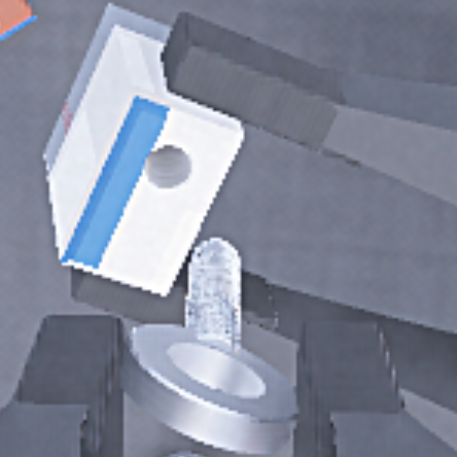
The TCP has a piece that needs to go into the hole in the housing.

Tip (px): (215, 261)
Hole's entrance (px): (168, 168)
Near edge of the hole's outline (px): (161, 147)
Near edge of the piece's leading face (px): (208, 239)
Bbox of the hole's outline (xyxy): [144, 146, 192, 190]
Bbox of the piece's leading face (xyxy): [191, 238, 238, 284]
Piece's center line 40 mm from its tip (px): (209, 387)
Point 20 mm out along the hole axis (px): (189, 236)
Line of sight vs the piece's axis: 17°
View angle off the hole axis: 26°
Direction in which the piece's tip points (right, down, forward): [0.02, -0.31, 0.95]
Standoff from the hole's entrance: 26.5 mm
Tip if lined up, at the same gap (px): (197, 261)
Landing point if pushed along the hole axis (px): (184, 168)

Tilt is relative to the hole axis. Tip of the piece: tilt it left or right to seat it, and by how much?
Left by 6°

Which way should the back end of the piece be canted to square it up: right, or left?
It should be canted right.

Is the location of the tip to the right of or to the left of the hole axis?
Right

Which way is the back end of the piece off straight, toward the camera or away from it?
Toward the camera, by 14°.

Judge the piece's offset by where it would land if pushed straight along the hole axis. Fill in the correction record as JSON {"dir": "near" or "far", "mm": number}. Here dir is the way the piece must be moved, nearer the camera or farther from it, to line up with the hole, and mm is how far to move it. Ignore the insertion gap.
{"dir": "near", "mm": 0.8}

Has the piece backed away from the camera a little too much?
Yes
